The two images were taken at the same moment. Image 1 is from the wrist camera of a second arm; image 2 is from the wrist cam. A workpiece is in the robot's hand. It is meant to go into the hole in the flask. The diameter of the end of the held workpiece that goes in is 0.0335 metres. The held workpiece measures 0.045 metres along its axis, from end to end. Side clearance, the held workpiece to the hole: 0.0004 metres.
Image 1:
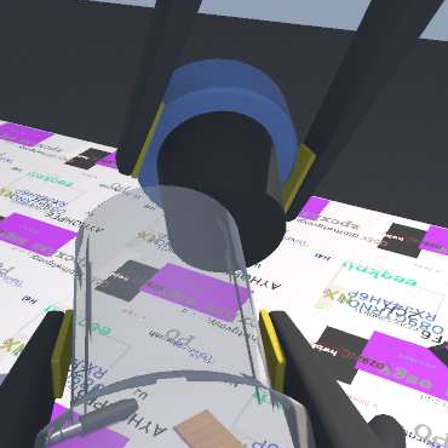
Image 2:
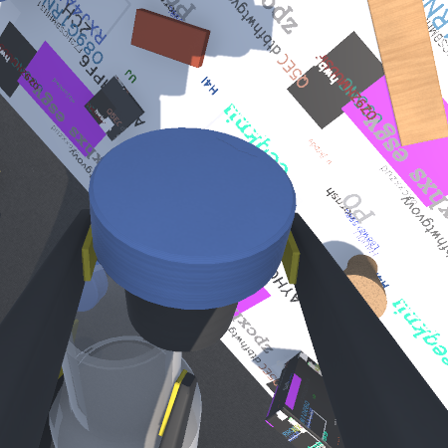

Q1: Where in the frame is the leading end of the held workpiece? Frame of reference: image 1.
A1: (227, 232)

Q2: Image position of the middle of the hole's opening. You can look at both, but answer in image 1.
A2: (157, 248)

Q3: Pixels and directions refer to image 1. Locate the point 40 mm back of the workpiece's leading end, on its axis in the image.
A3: (212, 140)

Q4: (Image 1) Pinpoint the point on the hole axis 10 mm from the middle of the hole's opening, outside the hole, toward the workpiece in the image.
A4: (154, 220)

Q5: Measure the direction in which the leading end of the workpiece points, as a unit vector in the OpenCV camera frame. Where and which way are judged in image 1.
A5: [0.03, 0.75, -0.66]

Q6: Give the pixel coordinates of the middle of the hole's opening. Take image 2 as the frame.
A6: (118, 309)

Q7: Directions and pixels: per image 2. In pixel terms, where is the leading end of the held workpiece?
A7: (180, 305)

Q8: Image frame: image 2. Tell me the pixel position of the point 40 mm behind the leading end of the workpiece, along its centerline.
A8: (191, 200)

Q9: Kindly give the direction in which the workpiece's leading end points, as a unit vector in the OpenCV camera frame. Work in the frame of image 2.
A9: [-0.06, 0.75, 0.66]

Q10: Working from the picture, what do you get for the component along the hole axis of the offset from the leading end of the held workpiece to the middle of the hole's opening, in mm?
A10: 8.3 mm

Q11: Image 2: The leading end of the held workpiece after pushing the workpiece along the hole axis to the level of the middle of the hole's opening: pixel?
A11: (179, 322)

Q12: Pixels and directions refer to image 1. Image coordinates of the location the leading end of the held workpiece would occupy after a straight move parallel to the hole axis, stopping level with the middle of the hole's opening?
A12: (231, 255)

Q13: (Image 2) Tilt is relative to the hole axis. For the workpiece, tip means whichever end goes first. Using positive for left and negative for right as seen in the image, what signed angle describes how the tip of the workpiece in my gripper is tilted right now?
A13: 2°

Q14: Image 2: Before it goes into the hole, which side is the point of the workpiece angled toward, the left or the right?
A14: It's angled toward the left.

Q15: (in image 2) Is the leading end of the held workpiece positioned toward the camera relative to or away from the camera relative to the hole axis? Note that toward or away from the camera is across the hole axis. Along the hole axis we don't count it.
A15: toward

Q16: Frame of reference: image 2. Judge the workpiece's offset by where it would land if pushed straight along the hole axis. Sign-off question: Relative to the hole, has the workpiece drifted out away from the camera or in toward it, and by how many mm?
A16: In toward the camera, 5.2 mm

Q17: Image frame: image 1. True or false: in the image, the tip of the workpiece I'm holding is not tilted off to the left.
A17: False
